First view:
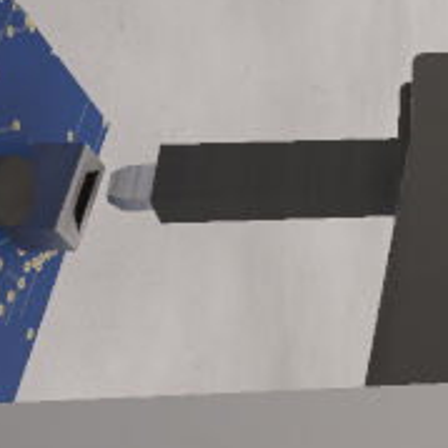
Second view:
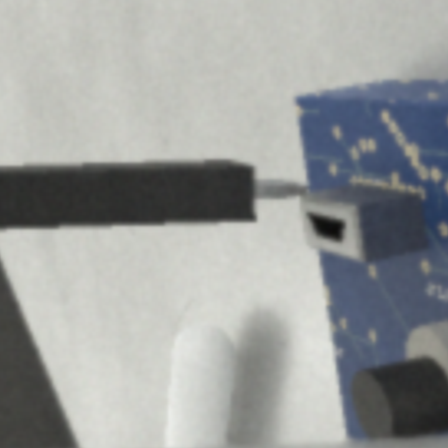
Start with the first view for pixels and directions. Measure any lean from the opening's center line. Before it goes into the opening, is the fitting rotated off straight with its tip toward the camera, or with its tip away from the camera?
It's rotated with its tip toward the camera.
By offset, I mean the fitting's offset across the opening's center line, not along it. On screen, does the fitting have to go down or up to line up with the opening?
Down
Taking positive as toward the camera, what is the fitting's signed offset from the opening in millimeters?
-4.6 mm
